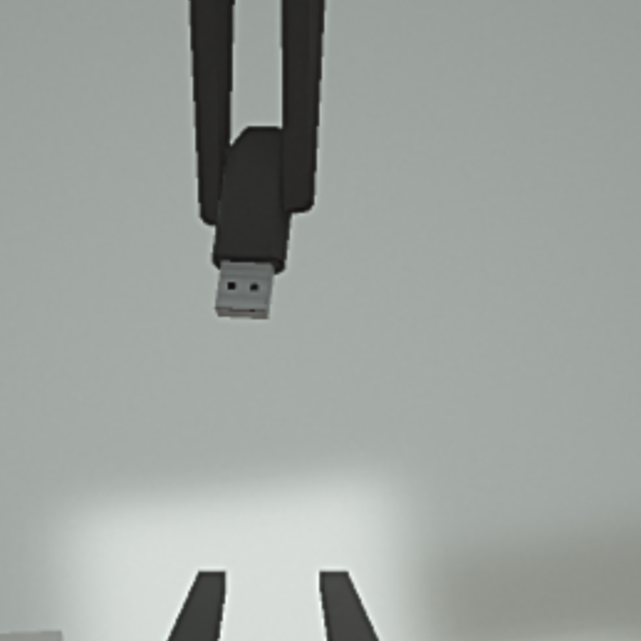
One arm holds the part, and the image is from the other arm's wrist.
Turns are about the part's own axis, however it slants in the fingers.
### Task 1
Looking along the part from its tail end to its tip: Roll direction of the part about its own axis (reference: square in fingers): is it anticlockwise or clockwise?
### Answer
Anticlockwise
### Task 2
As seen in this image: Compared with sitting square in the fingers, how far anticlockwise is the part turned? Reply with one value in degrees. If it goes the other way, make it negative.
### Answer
-19
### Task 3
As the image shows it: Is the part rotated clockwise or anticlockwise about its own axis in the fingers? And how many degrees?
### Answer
Clockwise, 19 degrees
